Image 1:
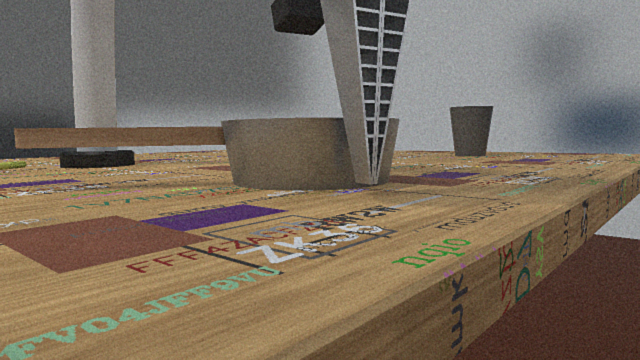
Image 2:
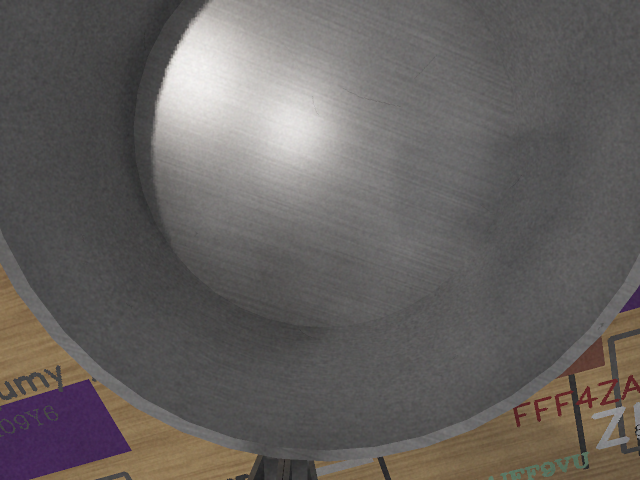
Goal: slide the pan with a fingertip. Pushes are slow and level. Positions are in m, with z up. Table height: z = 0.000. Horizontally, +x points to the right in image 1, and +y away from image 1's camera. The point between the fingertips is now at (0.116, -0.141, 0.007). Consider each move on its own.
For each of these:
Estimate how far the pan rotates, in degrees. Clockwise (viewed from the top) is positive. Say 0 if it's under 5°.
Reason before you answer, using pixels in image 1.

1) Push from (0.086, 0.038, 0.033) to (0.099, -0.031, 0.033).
Center of mass: (297, 159)
Path: (319, 139) to (334, 140)
Looking along the push, its line passes 0.035 m left of the center of mass.
Pushing on the left turns it clockwise.
Answer: 21

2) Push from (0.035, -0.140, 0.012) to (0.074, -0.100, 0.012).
Center of mass: (297, 159)
Path: (238, 176) to (302, 170)
Looking along the push, its line passes 0.033 m right of the center of mass.
Pushing on the right turns it counterclockwise.
Answer: -17

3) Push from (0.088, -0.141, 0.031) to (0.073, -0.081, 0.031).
Center of mass: (297, 159)
Path: (321, 146) to (301, 144)
Looking along the push, its line passes 0.001 m left of the center of mass.
That leaves almost no lever to turn it.
Answer: 0
